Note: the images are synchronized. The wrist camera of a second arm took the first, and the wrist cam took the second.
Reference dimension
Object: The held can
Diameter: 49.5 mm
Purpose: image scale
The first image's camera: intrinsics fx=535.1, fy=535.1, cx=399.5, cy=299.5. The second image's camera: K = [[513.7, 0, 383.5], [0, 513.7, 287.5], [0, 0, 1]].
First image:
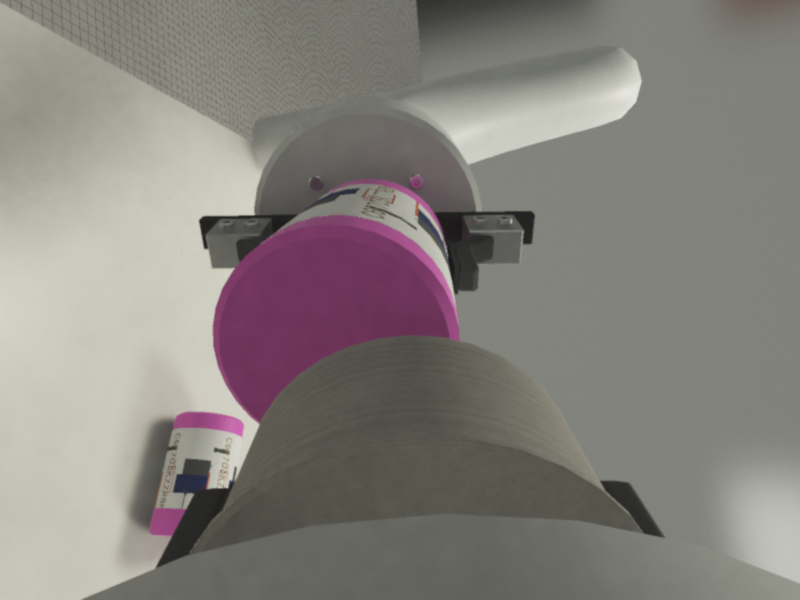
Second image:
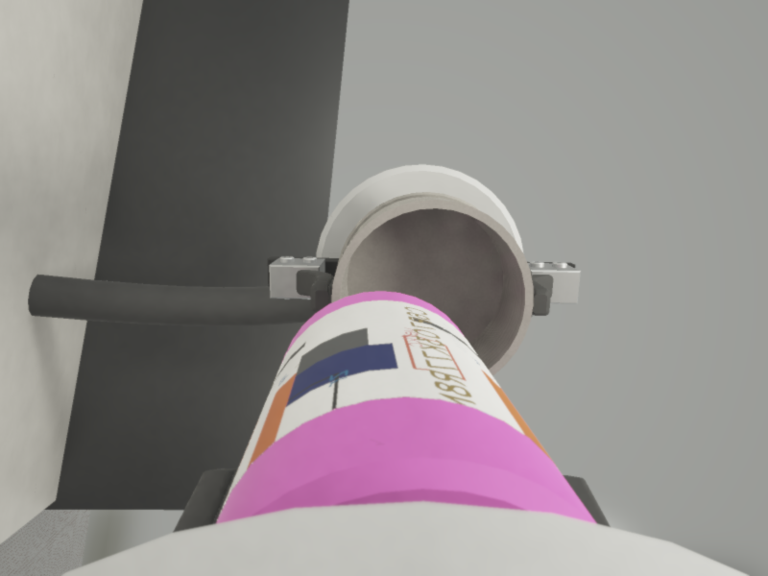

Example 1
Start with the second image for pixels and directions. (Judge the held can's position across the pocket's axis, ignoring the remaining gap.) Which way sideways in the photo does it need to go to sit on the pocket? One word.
right
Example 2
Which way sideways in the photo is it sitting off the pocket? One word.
left
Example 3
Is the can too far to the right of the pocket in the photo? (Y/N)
N
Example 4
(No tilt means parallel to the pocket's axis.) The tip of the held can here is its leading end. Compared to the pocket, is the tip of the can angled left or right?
Left.
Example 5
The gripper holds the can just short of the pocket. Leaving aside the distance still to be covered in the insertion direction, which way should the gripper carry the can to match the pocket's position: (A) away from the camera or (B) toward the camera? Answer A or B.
B
